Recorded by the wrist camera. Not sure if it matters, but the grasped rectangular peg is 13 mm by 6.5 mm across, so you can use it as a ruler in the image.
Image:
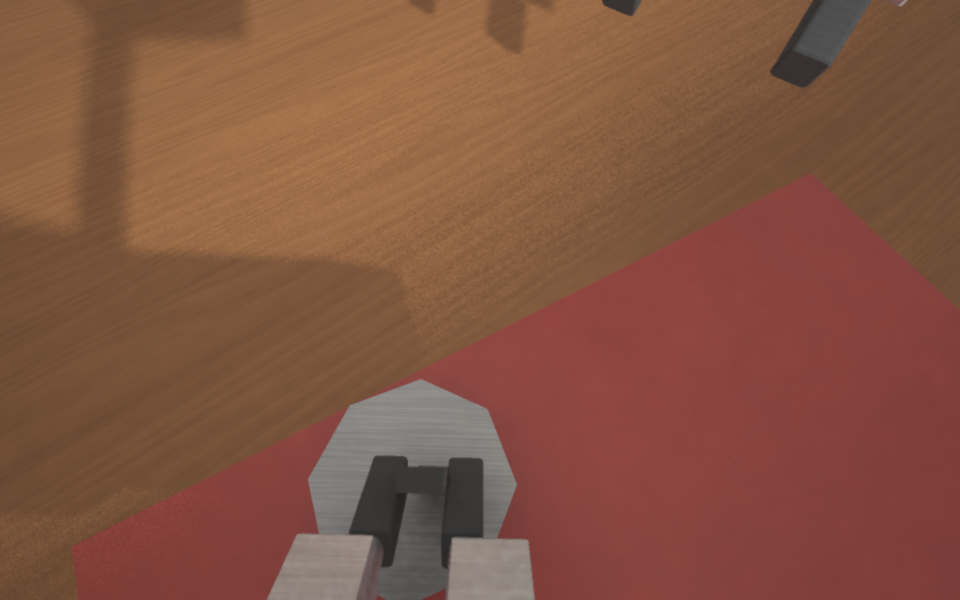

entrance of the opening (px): (435,477)
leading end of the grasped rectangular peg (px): (433,484)
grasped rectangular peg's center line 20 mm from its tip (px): (428,482)
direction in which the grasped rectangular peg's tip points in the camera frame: [-0.01, 0.42, 0.91]
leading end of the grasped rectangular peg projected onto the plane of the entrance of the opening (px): (434,485)
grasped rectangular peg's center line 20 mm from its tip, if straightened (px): (428,482)
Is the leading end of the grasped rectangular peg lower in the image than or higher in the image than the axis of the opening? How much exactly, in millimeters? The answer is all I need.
3 mm lower
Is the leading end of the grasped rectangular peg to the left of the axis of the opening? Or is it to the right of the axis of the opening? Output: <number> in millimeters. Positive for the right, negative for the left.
0
